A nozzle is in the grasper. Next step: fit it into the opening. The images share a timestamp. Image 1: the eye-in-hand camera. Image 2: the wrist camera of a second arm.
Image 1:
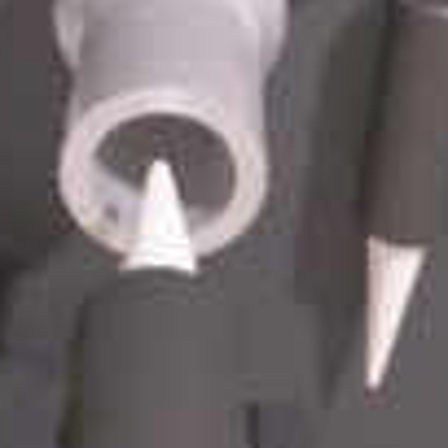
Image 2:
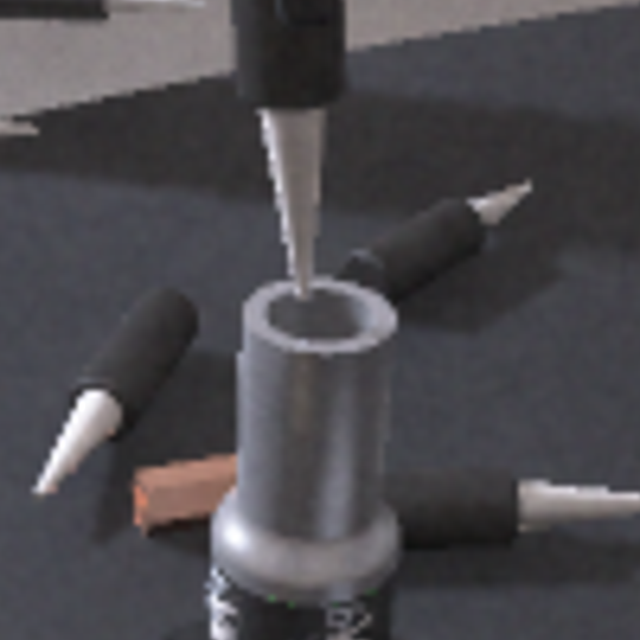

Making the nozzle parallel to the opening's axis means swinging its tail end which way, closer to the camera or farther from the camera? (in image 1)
Farther

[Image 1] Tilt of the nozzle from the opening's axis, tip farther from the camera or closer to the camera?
Farther

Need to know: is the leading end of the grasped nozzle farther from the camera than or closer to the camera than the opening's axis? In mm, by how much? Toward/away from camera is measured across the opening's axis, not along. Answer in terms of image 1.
3 mm closer
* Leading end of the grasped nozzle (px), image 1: [159, 171]
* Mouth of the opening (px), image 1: [163, 175]
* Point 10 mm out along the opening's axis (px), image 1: [160, 225]
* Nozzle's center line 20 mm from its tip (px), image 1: [158, 262]
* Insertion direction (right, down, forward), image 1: [0.03, -0.47, 0.88]
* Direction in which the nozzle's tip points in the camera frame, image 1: [0.01, -0.39, 0.92]
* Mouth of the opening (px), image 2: [319, 314]
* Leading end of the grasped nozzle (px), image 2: [303, 297]
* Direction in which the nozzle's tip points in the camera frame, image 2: [0.09, 0.79, 0.60]
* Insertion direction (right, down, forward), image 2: [0.01, 0.79, 0.61]
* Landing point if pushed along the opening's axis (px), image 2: [302, 316]
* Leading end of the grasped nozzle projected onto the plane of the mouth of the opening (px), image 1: [160, 155]
